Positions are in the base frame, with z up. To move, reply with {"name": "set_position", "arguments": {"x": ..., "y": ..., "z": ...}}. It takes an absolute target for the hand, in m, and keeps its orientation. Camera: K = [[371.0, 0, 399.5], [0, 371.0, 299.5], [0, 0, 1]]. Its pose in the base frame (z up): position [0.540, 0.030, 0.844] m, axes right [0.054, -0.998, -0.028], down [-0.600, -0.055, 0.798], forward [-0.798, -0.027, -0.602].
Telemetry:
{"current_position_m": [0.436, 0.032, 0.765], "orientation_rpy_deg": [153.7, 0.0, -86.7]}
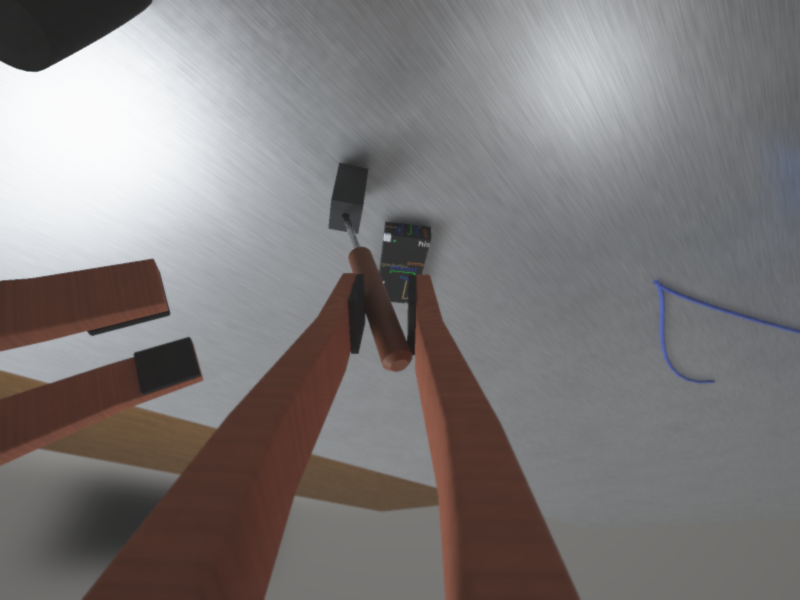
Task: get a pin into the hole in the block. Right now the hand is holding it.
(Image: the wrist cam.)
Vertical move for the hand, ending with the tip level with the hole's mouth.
{"name": "set_position", "arguments": {"x": 0.436, "y": 0.032, "z": 0.765}}

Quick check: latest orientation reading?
[153.7, 0.0, -86.7]
